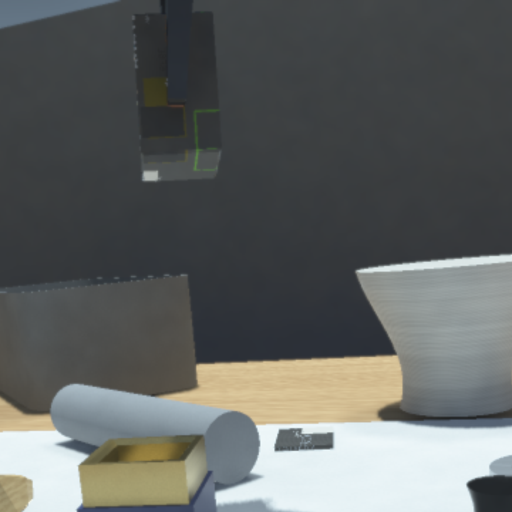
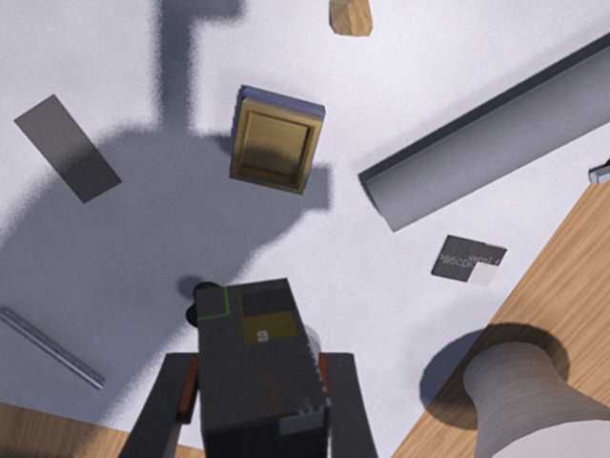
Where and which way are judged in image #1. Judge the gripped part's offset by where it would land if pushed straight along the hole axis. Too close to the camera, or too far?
Too close.
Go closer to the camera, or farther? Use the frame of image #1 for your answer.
Farther.
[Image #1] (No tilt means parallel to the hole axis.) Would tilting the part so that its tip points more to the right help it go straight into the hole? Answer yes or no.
yes
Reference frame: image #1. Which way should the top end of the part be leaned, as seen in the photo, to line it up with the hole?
Left
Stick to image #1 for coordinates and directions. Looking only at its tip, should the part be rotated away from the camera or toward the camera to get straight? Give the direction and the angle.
Away from the camera, 14°
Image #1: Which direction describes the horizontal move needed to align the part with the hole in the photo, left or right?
Left
